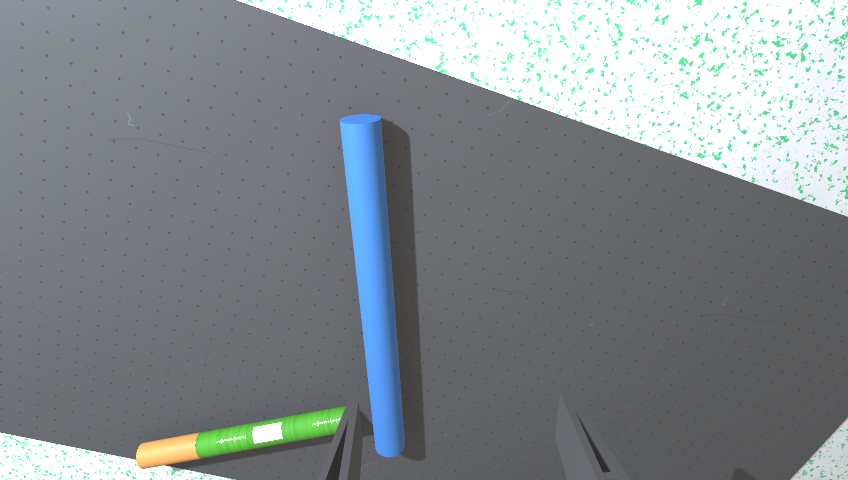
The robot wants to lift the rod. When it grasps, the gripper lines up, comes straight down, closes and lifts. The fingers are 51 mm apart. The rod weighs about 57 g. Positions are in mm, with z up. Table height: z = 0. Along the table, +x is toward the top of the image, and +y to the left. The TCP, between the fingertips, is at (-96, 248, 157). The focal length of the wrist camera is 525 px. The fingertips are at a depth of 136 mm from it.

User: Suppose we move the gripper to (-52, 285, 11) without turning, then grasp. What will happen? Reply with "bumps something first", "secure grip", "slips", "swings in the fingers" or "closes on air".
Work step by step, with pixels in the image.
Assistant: Open fingertips: (299, 115) and (408, 113)
Their height above the table: 11 mm
Way in: clear.
The fingers overlap it by 9 mm from their tips.
Width at the pads: 19 mm
Once gripped, the pads press on it about 5° from head-on.
Weight: about 57 g
Center of mass: (377, 308), 106 mm horizontally from the middle of where it's gripped
The pads can hold that.
Answer: secure grip
